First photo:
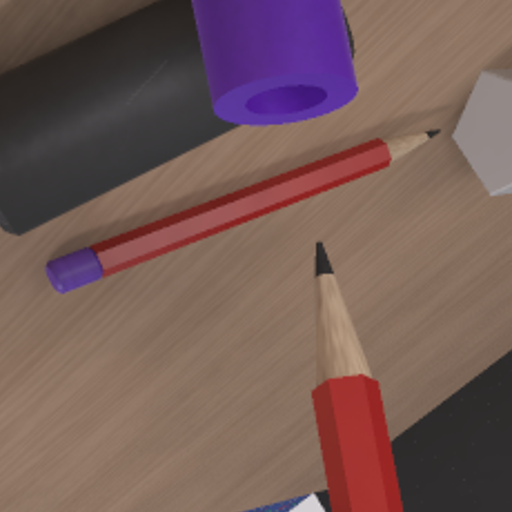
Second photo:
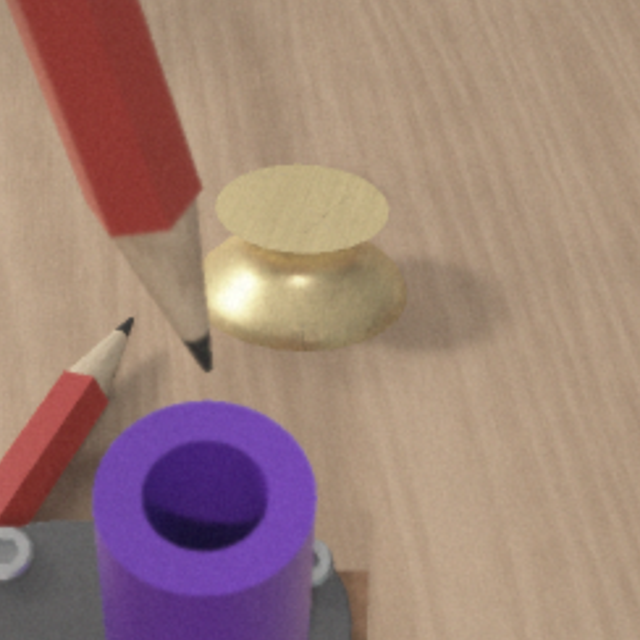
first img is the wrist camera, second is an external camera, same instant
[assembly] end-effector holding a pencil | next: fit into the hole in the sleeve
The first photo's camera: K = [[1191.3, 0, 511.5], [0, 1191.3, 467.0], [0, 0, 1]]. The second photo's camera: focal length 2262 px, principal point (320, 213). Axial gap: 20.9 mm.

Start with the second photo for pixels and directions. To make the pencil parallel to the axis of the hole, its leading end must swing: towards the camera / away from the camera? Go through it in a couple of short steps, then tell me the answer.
Leading end at (207, 367)
30 mm back along its center line: (118, 125)
If it were straight, that would be at (204, 148)
The difference has a component of 31.3 px away from the camera
At about 10.33 px/mm, that's 31.3 / 10.33 = 3.0 mm
Its rear end leans asin(3.0 / 30) = 6° that way, so its leading end points towards the camera
Final answer: away

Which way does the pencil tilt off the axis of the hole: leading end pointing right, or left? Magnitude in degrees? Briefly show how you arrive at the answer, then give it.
Leading end at (207, 367)
30 mm back along its center line: (118, 125)
If it were straight, that would be at (204, 148)
The difference has a component of 86.4 px left
At about 13.31 px/mm, that's 86.4 / 13.31 = 6.5 mm
Its rear end leans asin(6.5 / 30) = 13° that way, so its leading end points right
Final answer: right, 13 degrees
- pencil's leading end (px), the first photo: (318, 243)
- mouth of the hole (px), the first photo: (286, 100)
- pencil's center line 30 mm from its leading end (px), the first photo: (354, 440)
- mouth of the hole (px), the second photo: (204, 495)
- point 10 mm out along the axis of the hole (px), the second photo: (203, 438)
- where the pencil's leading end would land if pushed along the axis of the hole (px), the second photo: (209, 491)
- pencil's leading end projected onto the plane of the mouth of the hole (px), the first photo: (290, 100)
